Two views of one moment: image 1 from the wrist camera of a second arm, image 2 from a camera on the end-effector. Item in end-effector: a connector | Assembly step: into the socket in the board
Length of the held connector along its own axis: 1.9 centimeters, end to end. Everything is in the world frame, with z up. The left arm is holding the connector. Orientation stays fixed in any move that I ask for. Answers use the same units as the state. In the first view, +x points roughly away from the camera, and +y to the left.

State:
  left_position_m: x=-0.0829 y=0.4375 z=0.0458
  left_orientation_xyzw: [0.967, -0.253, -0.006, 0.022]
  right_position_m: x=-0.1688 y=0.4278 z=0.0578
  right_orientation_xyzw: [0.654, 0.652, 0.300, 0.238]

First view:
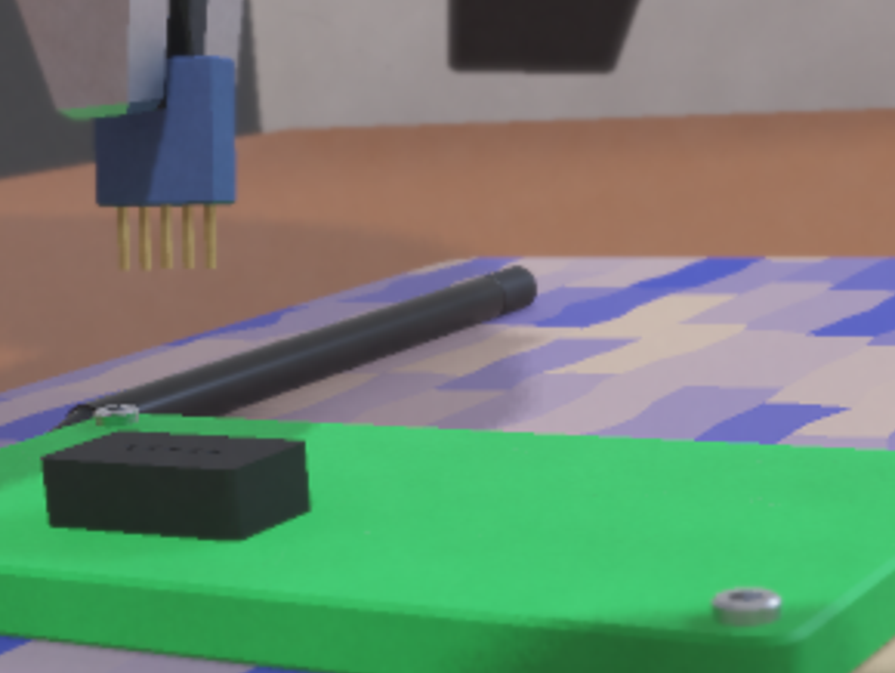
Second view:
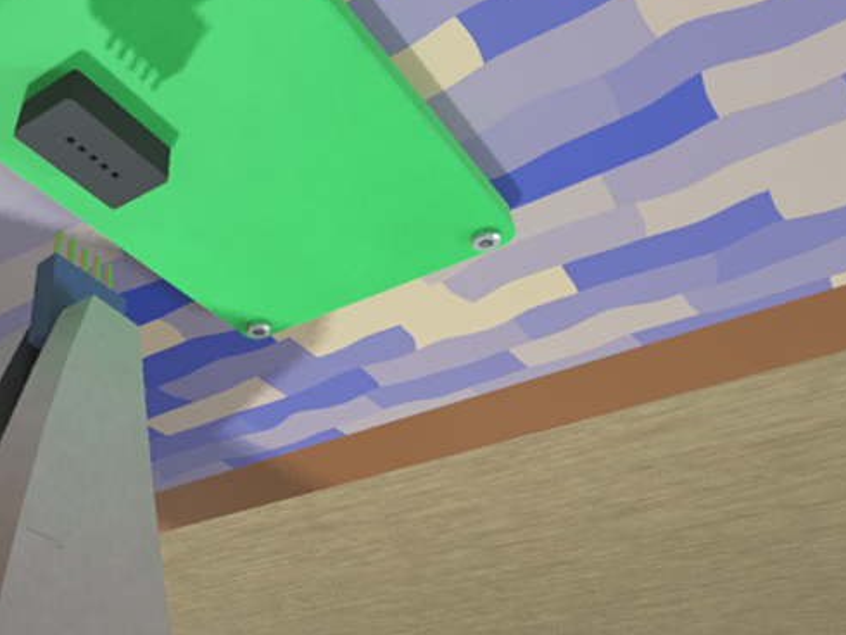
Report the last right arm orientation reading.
[0.654, 0.652, 0.300, 0.238]
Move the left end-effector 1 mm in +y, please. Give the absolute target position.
x=-0.0829 y=0.4385 z=0.0458
